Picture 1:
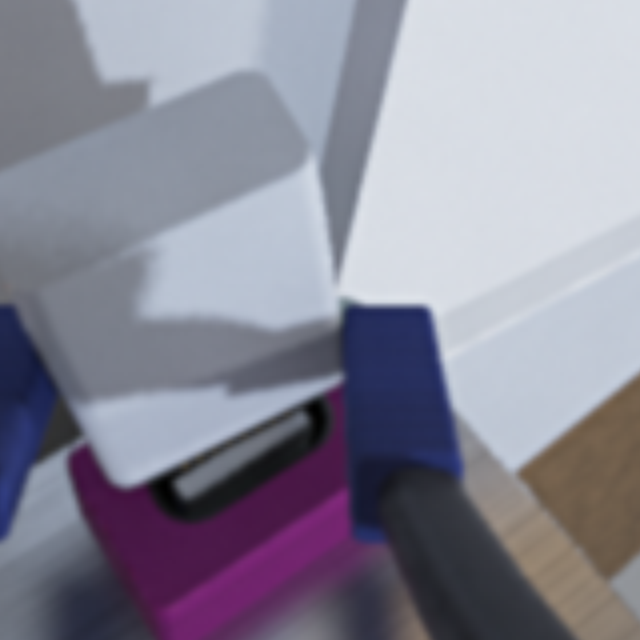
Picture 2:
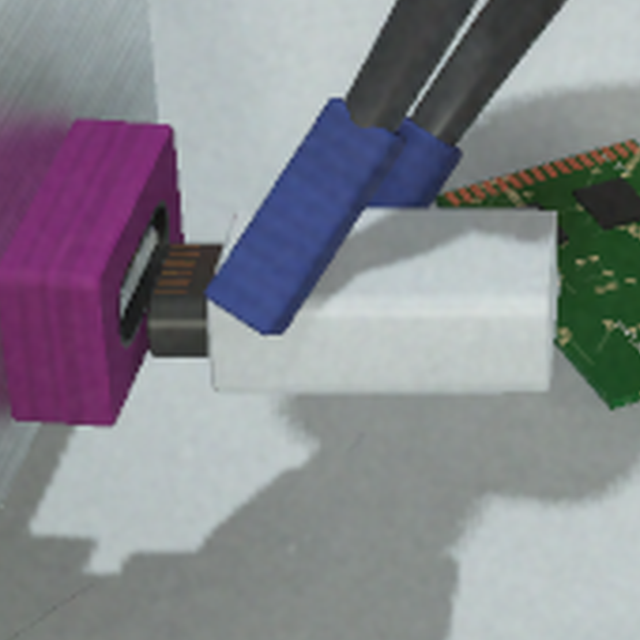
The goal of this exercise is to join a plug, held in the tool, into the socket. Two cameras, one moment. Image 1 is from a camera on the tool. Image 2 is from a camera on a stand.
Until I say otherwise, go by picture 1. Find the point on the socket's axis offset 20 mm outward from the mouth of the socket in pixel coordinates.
(235, 348)
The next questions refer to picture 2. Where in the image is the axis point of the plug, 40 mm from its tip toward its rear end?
(503, 298)
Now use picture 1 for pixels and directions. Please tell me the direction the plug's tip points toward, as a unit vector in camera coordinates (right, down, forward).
[0.09, 0.64, 0.76]
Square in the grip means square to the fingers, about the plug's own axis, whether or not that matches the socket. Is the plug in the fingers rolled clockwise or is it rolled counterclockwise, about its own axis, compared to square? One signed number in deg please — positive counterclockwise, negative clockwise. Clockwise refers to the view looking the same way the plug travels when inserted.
26
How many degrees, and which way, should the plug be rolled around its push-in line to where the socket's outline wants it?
9° counterclockwise.
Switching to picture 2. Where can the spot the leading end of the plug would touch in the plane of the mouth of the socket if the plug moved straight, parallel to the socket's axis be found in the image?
(146, 298)
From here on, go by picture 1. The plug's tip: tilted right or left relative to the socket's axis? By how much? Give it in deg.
right, 6 degrees
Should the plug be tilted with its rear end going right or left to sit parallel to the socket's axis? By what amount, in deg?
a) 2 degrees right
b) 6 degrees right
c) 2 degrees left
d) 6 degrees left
b
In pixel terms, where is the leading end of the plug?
(223, 414)
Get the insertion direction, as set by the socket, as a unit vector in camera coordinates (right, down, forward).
[0.00, 0.70, 0.72]
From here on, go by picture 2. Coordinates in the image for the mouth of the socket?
(144, 273)
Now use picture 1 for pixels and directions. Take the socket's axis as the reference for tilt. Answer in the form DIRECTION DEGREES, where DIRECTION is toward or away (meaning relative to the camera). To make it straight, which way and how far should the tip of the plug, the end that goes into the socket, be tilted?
toward 4
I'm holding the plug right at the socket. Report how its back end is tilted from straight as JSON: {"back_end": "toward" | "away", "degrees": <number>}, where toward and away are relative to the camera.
{"back_end": "toward", "degrees": 4}
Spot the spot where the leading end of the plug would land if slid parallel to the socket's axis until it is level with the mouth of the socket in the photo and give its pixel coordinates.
(224, 422)
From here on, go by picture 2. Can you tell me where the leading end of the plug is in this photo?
(160, 299)
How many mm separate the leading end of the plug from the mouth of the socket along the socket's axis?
1.6 mm
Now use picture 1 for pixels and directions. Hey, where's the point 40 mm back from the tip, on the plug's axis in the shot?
(156, 212)
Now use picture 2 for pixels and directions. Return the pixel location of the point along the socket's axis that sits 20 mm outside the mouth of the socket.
(314, 285)
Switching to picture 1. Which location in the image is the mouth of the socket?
(242, 447)
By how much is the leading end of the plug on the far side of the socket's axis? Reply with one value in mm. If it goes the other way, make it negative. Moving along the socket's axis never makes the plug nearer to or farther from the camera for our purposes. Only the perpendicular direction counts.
3.2
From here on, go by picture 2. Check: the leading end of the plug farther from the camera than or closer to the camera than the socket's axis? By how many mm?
farther, 2.2 mm
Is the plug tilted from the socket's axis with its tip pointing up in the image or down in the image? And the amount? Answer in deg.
down, 4 degrees
